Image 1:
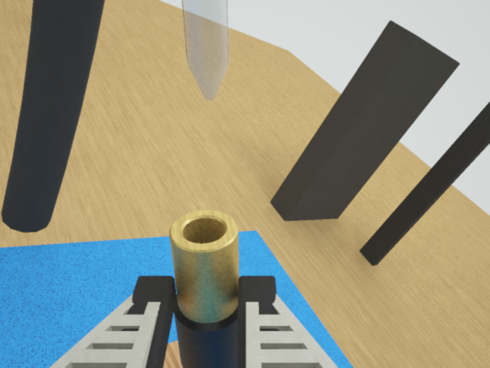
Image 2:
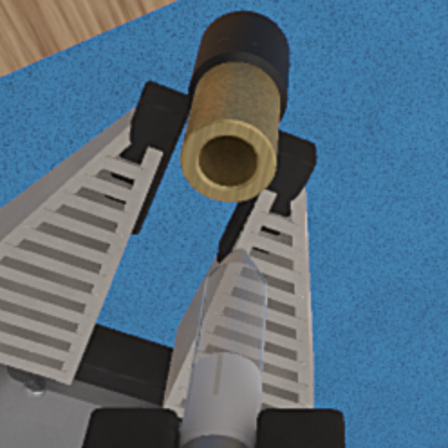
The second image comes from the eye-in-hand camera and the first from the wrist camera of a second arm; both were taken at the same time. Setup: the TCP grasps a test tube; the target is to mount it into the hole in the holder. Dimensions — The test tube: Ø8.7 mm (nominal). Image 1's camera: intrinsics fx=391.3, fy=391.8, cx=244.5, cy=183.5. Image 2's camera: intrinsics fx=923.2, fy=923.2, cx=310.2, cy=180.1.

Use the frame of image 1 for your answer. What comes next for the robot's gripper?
Move the test tube 3.2 mm left and 4.2 mm toward the camera. Then slide it straight in.
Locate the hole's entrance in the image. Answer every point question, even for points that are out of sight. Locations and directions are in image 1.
(203, 228)
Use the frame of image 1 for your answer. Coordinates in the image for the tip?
(209, 98)
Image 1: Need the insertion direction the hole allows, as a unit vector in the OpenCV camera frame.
[0.01, 0.86, 0.51]
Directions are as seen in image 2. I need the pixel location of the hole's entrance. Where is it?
(227, 163)
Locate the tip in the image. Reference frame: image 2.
(239, 254)
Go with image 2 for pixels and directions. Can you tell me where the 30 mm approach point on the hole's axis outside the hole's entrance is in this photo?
(211, 266)
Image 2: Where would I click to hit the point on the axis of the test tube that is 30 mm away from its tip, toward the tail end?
(222, 406)
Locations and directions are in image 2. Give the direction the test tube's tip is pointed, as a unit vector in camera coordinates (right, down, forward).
[0.00, -0.52, 0.85]
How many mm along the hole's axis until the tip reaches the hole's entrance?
31.3 mm
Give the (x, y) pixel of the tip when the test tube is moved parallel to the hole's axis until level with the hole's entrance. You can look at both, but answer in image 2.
(252, 147)
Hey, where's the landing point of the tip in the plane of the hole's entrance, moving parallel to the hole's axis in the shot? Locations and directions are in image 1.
(216, 217)
